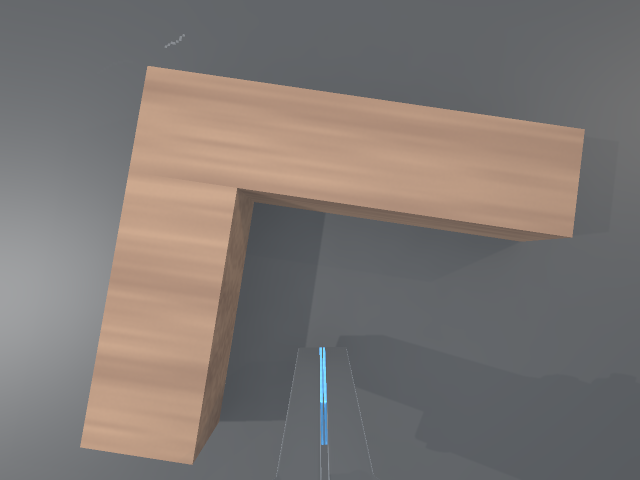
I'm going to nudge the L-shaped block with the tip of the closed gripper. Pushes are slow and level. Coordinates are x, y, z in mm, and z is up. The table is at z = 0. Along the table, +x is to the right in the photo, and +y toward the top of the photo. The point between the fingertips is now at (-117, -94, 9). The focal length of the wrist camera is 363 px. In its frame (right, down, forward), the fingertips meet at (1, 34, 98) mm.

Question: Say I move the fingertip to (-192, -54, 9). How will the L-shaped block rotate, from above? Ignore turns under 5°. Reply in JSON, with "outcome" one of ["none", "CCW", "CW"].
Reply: {"outcome": "CW"}

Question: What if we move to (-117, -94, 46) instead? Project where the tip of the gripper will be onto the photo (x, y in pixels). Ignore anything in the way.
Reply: (324, 431)
